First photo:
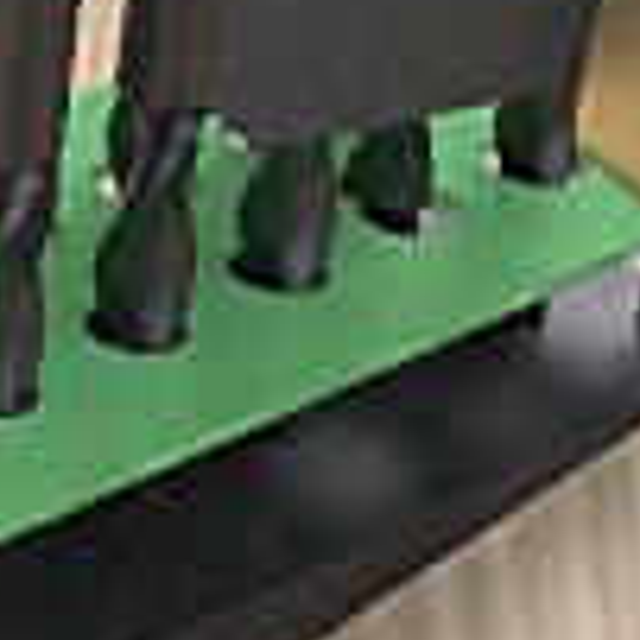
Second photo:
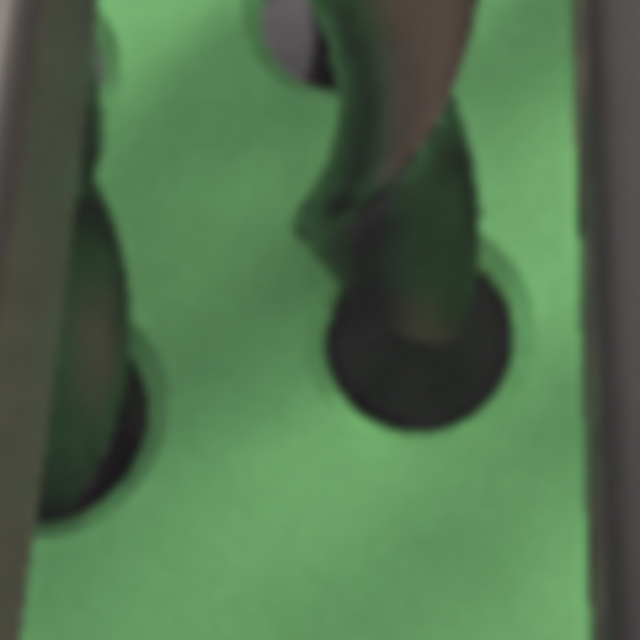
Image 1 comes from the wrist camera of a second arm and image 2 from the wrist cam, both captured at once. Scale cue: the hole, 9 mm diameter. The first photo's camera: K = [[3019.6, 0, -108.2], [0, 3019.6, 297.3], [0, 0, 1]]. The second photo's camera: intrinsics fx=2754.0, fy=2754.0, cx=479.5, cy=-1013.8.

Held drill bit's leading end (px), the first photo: x=382, y=196
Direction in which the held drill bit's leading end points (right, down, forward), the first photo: [-0.07, 0.84, 0.54]
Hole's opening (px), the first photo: x=410, y=208
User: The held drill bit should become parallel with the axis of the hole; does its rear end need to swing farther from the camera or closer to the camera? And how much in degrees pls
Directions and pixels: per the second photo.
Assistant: 0°
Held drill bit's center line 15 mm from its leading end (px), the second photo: x=382, y=102
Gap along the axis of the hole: 0 mm
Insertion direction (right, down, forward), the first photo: [-0.07, 0.84, 0.53]
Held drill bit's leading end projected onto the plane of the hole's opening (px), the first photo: x=382, y=198
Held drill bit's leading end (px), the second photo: x=387, y=276
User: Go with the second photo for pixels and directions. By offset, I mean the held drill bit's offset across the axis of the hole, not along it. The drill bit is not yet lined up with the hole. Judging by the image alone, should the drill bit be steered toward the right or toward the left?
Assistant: Toward the right
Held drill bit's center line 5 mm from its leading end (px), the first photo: x=391, y=149
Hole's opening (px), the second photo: x=418, y=327
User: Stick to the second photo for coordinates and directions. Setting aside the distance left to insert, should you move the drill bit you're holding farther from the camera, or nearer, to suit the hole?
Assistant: Nearer
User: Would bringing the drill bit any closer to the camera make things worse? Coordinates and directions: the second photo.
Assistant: No
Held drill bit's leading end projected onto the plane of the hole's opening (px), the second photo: x=387, y=278
